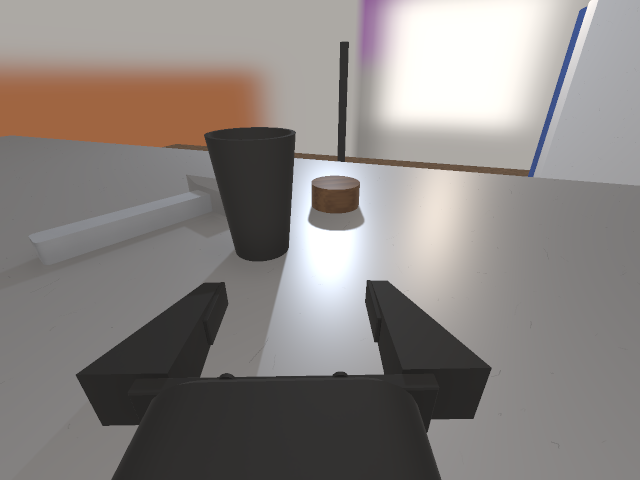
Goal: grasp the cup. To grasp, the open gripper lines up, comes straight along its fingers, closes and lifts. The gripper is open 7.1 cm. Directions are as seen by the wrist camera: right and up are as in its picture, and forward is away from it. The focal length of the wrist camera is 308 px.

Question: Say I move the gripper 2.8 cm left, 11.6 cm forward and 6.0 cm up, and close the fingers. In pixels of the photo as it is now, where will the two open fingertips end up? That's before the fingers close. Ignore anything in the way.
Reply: (235, 202) and (315, 201)

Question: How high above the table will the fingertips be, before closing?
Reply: 5.4 cm

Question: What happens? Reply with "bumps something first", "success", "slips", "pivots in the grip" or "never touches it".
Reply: bumps something first

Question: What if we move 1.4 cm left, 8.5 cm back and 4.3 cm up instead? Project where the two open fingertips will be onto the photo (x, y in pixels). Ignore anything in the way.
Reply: (58, 170) and (361, 168)

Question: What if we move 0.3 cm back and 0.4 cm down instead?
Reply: (225, 302) and (366, 300)

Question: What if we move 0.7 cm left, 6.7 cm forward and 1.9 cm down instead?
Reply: (244, 303) and (342, 302)

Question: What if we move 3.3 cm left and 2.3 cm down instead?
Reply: (162, 338) and (301, 336)

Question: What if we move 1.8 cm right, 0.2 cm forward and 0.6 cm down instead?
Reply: (263, 303) and (400, 301)

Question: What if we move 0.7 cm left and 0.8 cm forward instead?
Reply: (218, 290) and (350, 288)

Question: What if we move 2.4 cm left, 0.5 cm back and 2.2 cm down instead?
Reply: (175, 339) and (319, 337)
